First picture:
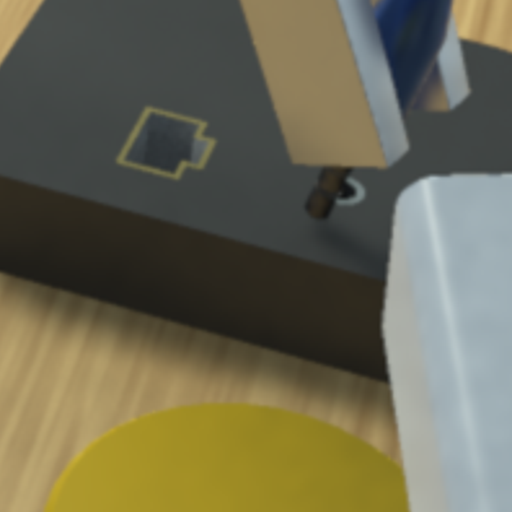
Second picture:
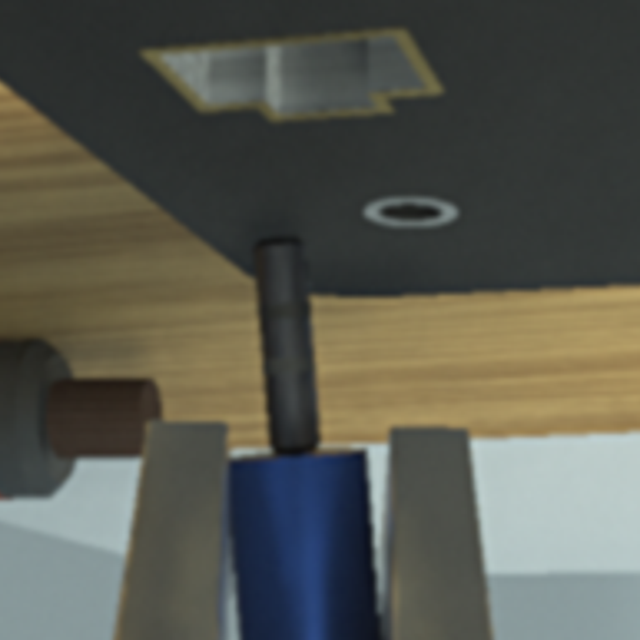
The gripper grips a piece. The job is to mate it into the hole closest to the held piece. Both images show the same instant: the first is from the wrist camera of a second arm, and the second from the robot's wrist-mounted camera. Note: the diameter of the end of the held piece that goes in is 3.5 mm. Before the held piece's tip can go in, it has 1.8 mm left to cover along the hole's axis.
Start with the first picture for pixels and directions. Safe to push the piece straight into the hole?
Not yet. Tilt the piece's rear end 13.4° to the left, pivoting on its tip. Move the piece 2.7 mm to the right and 8.1 mm away from the viewer. Then push it straight in.

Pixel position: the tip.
[315, 213]

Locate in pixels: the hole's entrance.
[341, 190]

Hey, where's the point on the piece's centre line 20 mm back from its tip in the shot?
[373, 95]

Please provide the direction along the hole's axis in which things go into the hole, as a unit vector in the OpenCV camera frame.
[-0.07, 0.84, 0.54]

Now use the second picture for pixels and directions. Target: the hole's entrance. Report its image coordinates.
[410, 211]

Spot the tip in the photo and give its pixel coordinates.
[278, 238]

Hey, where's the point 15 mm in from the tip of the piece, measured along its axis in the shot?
[297, 468]

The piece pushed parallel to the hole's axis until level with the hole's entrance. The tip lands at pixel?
[279, 212]

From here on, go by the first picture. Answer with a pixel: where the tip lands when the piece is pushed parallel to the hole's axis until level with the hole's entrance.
[313, 223]

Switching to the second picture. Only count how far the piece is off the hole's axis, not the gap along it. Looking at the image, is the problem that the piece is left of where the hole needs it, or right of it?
It's left of it.
